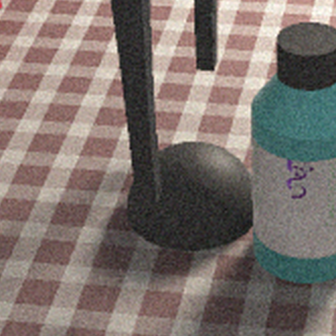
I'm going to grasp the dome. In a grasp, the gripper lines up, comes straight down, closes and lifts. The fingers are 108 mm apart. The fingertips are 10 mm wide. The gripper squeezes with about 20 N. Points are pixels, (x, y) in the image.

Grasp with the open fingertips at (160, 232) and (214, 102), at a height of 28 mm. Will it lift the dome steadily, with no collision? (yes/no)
no
